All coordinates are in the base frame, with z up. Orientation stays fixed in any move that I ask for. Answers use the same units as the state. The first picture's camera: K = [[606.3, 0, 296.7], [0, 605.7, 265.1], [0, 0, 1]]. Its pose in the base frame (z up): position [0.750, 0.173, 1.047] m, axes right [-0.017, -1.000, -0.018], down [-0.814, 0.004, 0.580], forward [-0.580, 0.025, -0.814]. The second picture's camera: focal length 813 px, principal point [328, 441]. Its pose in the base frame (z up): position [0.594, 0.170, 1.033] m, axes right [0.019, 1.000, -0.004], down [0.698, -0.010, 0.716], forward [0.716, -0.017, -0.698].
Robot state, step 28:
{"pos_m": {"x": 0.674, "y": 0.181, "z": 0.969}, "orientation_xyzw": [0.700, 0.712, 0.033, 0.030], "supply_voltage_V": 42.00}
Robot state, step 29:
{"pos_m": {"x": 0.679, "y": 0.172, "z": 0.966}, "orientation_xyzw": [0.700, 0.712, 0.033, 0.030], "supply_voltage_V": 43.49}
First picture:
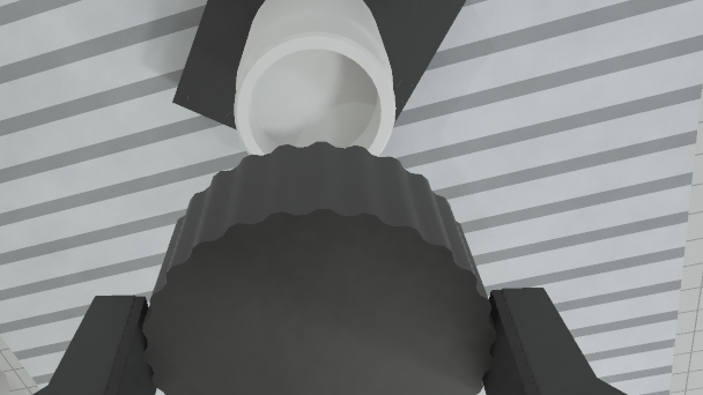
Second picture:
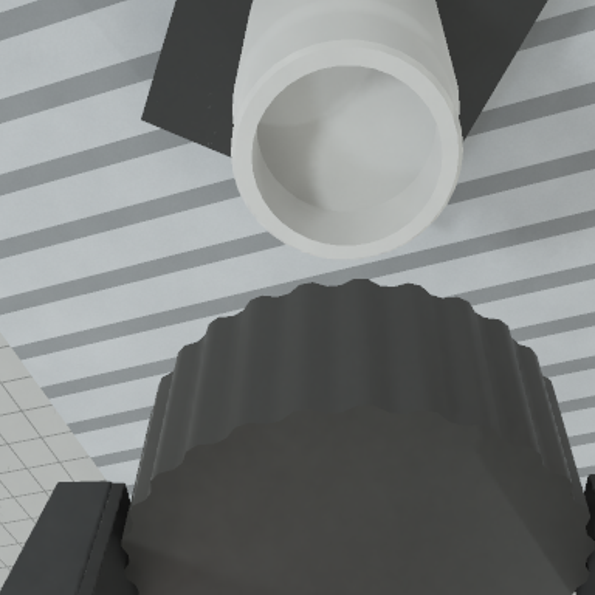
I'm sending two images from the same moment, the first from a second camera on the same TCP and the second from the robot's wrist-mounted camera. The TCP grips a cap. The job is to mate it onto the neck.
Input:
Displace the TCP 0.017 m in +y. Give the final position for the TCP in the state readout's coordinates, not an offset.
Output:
{"x": 0.679, "y": 0.189, "z": 0.966}
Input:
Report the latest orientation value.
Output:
[0.700, 0.712, 0.033, 0.030]
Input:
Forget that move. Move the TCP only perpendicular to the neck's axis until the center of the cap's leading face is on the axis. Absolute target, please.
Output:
{"x": 0.678, "y": 0.172, "z": 0.966}
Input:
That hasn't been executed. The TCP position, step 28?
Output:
{"x": 0.674, "y": 0.181, "z": 0.969}
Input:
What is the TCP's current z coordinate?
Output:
0.966 m
